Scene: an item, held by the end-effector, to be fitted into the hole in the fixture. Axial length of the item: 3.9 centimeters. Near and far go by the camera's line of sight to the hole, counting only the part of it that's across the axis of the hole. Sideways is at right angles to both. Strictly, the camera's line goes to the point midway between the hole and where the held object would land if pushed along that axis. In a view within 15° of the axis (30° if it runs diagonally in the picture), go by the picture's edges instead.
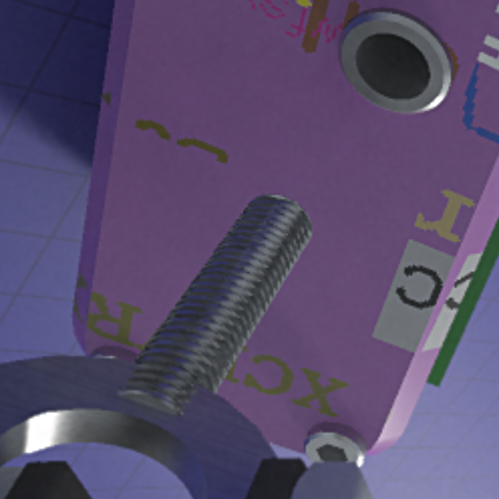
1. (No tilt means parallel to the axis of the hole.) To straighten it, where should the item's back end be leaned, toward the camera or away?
It should be leaned away from the camera.
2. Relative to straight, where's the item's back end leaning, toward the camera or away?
It's leaning toward the camera.
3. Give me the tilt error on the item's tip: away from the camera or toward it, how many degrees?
Away from the camera, 2.7°
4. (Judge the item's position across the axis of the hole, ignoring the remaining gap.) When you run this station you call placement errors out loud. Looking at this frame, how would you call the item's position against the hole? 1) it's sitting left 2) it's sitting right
1
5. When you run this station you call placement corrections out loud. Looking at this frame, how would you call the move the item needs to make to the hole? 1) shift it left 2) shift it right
2
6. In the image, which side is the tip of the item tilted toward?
Right
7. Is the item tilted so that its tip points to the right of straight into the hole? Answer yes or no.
yes
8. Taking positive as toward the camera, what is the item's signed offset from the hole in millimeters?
-12 mm
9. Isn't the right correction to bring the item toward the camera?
Yes
